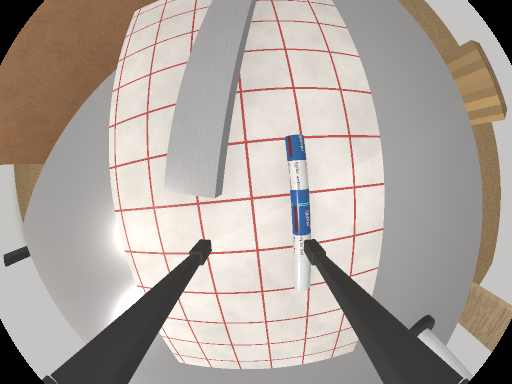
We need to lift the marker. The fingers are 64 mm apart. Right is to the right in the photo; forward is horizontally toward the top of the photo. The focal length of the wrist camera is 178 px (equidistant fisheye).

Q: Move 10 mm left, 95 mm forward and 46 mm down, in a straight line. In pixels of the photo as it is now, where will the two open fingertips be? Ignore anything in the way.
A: [212, 125] and [282, 123]

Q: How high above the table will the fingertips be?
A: -5 mm

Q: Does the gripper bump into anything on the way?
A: Yes.

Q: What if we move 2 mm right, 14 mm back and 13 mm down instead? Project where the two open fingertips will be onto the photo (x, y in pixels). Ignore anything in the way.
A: [219, 256] and [300, 255]

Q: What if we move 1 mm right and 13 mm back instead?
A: [214, 262] and [303, 261]

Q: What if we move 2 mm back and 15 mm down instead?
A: [217, 240] and [299, 240]

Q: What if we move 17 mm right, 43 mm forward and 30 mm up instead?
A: [226, 187] and [353, 187]

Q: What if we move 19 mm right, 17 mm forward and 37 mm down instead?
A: [242, 211] and [314, 210]

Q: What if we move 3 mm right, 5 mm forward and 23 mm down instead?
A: [222, 229] and [301, 229]
